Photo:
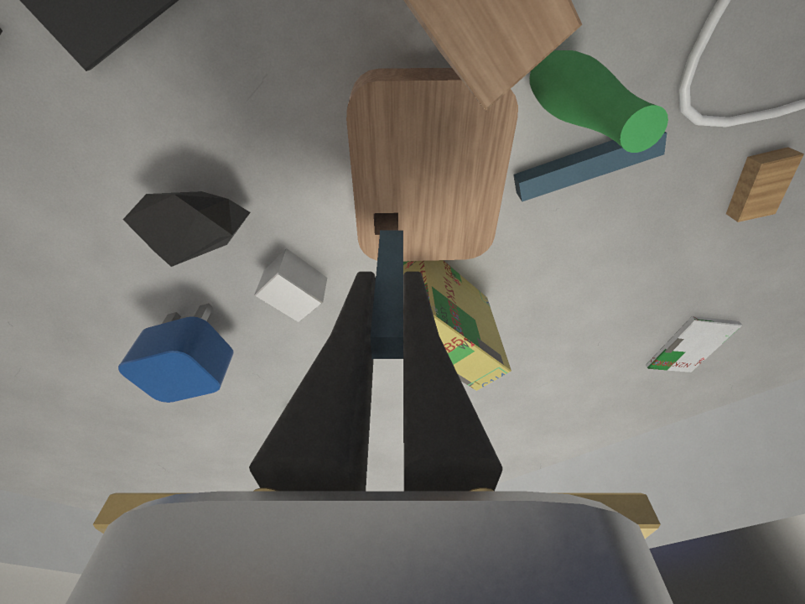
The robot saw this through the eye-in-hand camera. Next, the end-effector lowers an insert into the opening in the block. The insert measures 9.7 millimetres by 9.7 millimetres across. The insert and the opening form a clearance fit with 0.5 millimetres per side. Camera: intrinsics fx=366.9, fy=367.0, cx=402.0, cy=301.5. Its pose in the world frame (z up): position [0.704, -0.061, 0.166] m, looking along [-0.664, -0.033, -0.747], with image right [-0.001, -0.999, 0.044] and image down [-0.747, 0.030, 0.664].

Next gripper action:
Swing the insert's back end 3° to the right, pivoting on its tip. Shift the insert 2.2 mm to the left and 3.1 mm nearer to the camera. Then slide it straight in.

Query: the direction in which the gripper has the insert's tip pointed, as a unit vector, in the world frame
[-0.01, -0.04, -1.00]

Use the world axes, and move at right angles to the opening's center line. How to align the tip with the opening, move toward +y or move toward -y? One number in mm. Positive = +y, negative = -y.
2.2

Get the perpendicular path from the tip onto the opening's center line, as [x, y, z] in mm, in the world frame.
[3.0, 2.2, 0.0]

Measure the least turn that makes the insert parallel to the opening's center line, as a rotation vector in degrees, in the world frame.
[3, -1, 0]

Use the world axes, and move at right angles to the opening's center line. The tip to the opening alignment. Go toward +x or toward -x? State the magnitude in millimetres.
+x, 3.0 mm

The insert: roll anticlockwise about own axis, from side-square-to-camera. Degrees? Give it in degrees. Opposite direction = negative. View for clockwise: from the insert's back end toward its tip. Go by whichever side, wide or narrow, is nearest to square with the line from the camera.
3
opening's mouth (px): [386, 224]
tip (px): [391, 240]
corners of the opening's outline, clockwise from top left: [373, 213], [398, 212], [398, 234], [374, 234]
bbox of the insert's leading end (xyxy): [380, 230, 403, 250]
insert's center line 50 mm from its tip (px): [388, 321]
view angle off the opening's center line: 30°
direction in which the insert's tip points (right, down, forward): [0.00, -0.65, 0.76]
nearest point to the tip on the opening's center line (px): [386, 234]
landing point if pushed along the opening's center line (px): [391, 230]
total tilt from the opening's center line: 3°
